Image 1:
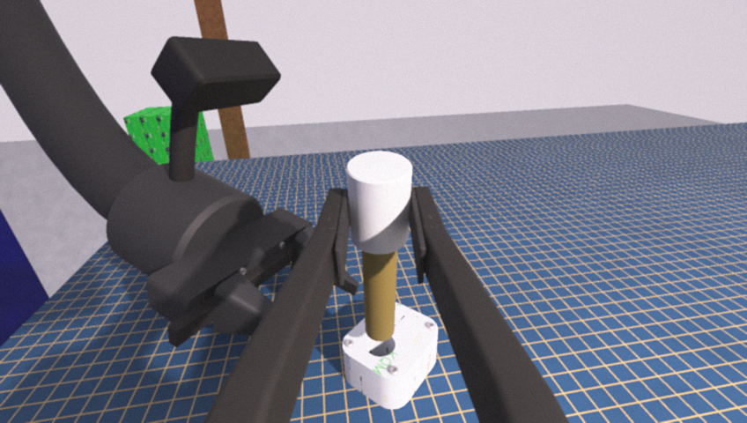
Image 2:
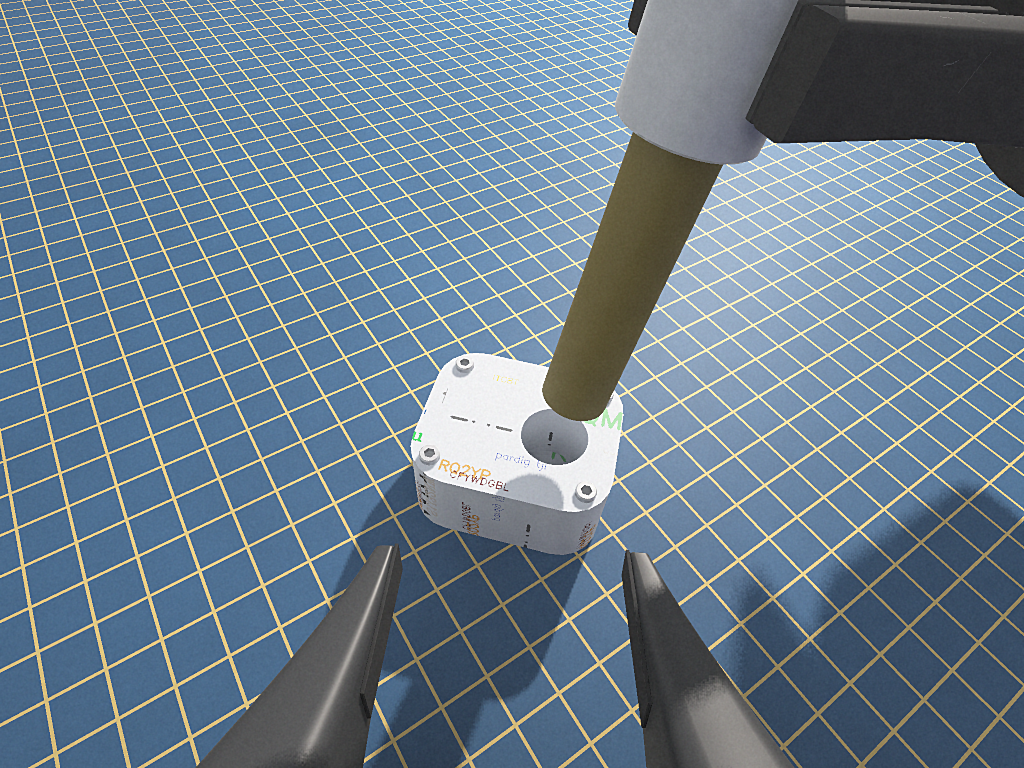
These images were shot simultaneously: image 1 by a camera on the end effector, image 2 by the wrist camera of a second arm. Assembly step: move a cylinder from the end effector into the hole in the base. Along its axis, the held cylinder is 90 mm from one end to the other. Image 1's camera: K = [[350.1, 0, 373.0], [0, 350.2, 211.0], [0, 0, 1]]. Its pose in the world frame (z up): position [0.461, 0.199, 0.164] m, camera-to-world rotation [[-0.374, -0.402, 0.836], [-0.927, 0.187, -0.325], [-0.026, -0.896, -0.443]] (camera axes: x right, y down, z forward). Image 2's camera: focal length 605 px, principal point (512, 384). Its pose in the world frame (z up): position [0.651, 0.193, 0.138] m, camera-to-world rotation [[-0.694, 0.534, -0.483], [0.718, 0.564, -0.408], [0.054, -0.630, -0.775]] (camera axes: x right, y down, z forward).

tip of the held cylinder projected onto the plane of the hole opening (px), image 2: (566, 431)
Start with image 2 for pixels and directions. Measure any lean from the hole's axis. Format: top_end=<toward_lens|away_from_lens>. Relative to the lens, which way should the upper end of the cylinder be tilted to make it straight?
top_end=toward_lens
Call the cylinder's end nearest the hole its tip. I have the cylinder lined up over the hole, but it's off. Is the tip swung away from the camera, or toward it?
Toward the camera.
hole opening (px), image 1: (380, 344)
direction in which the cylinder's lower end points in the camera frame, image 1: [0.01, 0.81, 0.59]
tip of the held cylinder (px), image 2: (574, 395)
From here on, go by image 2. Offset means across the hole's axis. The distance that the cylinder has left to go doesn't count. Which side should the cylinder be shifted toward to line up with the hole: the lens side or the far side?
the lens side
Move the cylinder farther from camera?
No
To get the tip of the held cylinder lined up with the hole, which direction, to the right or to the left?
left
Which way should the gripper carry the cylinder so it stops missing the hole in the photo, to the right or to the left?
It should carry it to the left.
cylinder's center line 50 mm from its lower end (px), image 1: (379, 253)
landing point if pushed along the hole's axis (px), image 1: (380, 349)
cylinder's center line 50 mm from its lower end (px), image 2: (662, 185)
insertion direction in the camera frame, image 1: [0.03, 0.90, 0.44]
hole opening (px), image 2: (554, 436)
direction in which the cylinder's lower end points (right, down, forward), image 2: [-0.20, 0.68, 0.71]
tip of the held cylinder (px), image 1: (379, 328)
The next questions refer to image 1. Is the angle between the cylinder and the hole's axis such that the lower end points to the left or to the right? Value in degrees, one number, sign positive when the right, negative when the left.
-1
